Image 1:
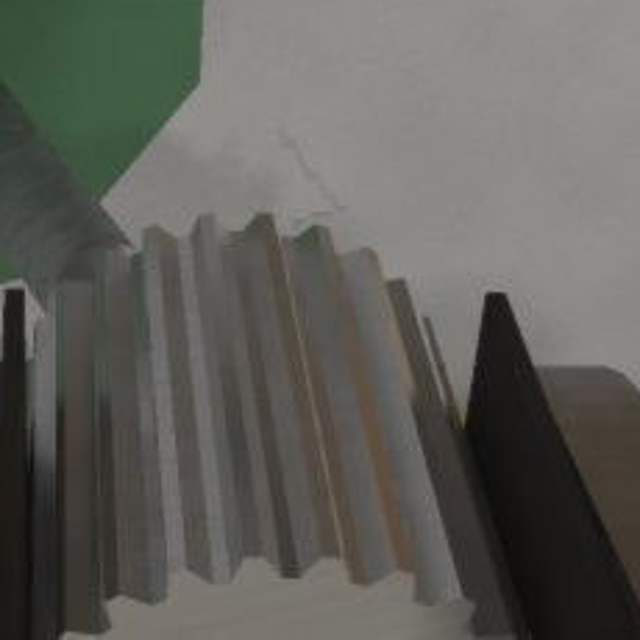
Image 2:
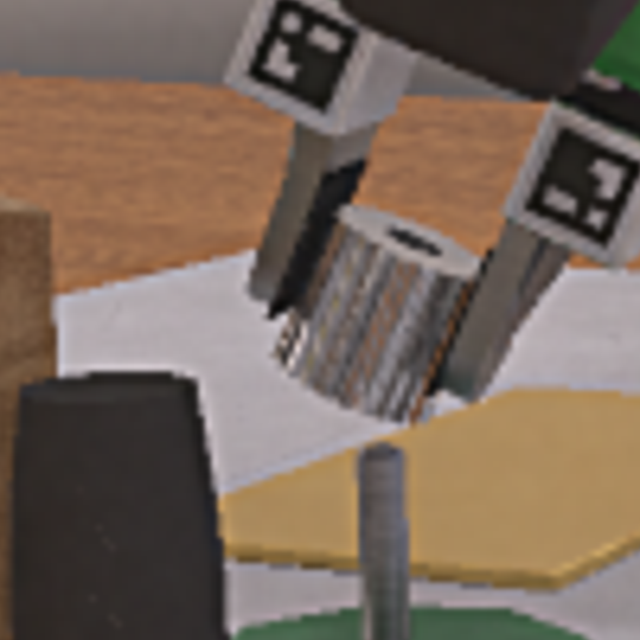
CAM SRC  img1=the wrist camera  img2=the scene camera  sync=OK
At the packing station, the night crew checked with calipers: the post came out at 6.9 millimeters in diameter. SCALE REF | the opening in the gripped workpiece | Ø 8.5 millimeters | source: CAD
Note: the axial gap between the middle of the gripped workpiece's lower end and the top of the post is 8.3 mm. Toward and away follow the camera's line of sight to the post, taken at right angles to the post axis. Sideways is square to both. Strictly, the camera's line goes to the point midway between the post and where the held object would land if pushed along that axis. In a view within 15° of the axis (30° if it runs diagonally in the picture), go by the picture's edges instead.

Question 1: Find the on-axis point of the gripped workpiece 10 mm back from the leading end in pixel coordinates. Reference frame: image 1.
(249, 517)

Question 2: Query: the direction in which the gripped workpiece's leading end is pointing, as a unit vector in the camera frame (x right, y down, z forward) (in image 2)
[-0.38, 0.88, 0.27]

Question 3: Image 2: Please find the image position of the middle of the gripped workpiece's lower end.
(351, 386)

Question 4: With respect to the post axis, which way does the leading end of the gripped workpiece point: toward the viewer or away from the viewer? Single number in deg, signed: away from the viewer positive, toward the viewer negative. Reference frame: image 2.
7.1

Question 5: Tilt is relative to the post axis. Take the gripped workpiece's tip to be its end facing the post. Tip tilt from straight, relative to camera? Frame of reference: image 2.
7.1° away from the camera.

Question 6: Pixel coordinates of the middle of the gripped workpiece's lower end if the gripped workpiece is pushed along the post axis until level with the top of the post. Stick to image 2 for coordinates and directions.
(354, 445)

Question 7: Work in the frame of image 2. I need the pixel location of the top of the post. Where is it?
(380, 446)

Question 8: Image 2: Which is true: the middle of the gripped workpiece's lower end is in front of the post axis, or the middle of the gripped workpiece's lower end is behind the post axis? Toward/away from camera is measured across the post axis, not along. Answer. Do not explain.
Behind

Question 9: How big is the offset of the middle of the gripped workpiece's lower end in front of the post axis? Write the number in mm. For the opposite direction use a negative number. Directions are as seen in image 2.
-1.5

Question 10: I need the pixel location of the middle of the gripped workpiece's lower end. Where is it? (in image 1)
(229, 375)

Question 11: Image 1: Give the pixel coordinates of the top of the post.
(103, 298)

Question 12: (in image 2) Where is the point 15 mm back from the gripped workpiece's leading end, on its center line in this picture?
(393, 289)

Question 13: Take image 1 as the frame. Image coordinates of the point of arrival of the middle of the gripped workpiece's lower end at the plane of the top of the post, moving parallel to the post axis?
(159, 286)

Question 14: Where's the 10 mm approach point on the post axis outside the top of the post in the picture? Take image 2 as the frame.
(377, 375)

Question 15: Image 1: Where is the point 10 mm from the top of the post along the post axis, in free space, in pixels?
(185, 410)

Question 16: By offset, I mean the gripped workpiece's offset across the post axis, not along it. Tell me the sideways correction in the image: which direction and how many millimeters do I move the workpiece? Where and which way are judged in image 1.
Left, 3.2 mm

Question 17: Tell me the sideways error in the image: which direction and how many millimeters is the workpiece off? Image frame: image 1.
Right, 3.2 mm
